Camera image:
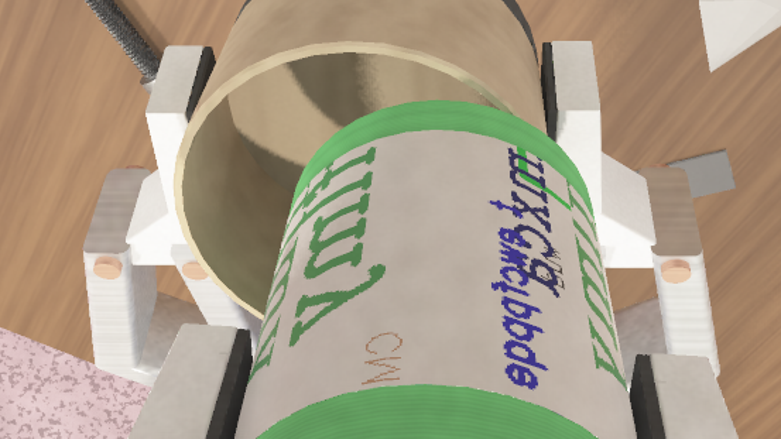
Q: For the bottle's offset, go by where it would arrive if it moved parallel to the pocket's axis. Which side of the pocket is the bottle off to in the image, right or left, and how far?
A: Right, 10.4 mm

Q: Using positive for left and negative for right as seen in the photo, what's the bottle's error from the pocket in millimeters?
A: -10.4 mm

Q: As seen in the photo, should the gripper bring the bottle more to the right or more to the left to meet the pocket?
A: It should bring it more to the left.
